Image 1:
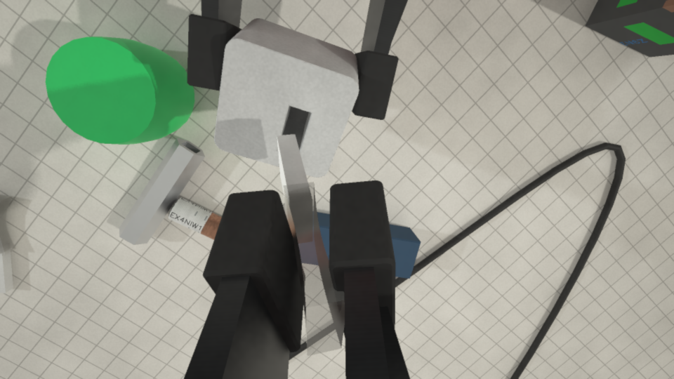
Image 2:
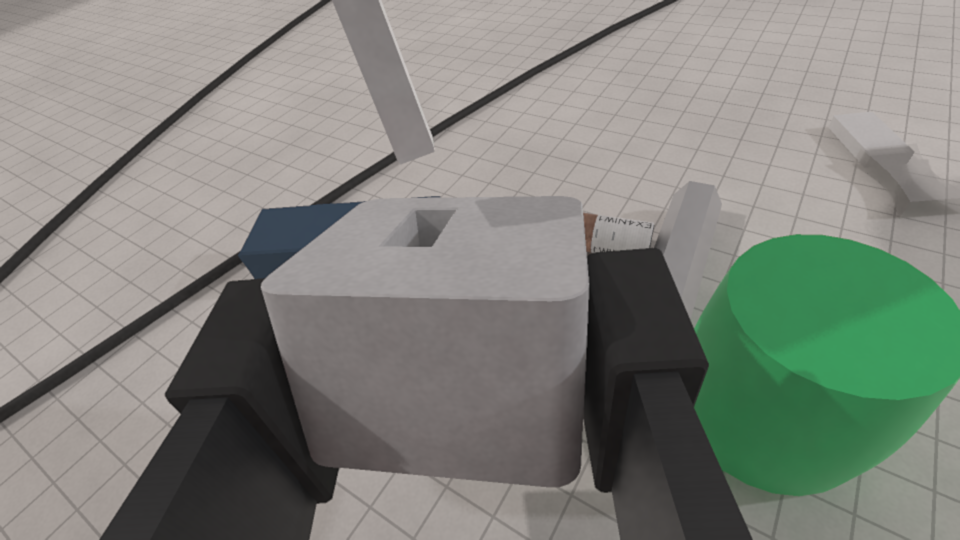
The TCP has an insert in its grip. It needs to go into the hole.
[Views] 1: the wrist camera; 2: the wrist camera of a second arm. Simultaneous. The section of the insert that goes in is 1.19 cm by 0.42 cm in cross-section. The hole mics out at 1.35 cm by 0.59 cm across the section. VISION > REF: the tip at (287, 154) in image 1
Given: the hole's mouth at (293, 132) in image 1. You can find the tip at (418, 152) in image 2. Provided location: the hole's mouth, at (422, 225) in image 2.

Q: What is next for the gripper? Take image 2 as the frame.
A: Tilt the insert's back end 15° right and 5° toward the camera, pivoting on its tip. Twist it 16° clockwise, as seen from its back end. Move the insert 1 mm left and 1 mm toward the camera. Then guide it straight in.

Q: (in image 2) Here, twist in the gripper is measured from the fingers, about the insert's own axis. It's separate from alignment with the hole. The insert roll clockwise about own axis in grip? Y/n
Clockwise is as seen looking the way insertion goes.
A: yes
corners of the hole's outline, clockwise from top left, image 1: (288, 106), (311, 113), (298, 156), (277, 150)
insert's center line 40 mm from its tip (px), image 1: (319, 300)
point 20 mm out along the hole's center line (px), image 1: (281, 176)
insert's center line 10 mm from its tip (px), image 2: (384, 66)
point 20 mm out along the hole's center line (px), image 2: (400, 48)
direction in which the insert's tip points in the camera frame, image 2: [0.33, 0.87, 0.37]
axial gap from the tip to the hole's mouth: 9 mm
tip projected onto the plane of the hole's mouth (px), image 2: (426, 220)
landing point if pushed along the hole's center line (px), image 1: (291, 137)
